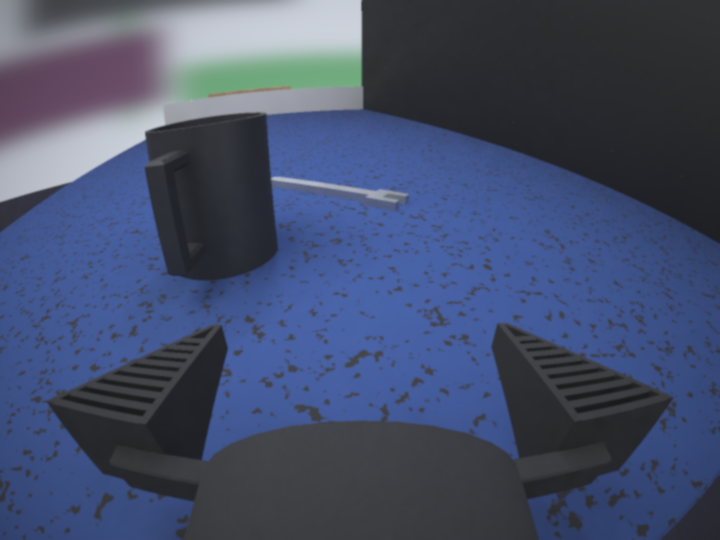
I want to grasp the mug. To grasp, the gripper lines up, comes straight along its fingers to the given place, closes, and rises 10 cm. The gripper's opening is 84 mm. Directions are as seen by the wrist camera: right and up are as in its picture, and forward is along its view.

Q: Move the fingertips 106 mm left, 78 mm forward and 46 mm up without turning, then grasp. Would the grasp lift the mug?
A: Yes.

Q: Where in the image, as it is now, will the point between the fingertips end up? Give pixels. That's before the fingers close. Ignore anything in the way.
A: (170, 224)

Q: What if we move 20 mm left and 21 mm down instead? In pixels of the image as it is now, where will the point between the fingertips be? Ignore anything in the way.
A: (295, 402)

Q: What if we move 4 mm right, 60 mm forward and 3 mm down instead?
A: (368, 321)

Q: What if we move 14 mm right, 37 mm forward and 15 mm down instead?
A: (394, 356)

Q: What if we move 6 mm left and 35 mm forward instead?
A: (344, 322)

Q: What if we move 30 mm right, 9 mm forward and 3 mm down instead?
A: (449, 340)

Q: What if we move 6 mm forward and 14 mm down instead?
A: (359, 378)
